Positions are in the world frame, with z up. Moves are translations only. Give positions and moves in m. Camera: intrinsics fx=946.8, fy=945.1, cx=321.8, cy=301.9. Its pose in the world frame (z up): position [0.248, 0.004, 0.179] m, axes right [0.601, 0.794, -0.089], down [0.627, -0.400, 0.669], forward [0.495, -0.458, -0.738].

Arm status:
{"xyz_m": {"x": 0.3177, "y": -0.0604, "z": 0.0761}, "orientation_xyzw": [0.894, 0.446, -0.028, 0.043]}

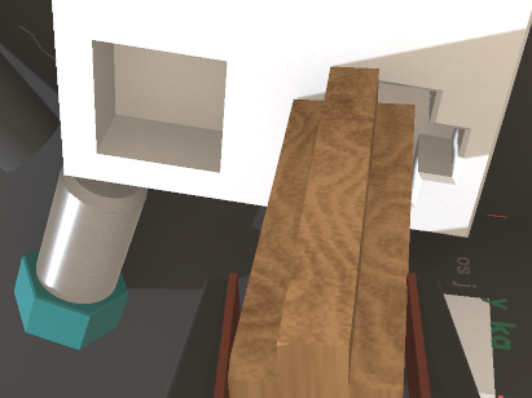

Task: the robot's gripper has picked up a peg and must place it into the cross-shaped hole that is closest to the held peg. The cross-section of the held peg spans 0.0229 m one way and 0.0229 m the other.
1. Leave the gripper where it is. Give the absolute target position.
{"x": 0.3177, "y": -0.0604, "z": 0.0761}

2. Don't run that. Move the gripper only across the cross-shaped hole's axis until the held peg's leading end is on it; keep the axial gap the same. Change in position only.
{"x": 0.0091, "y": 0.0033, "z": 0.0000}
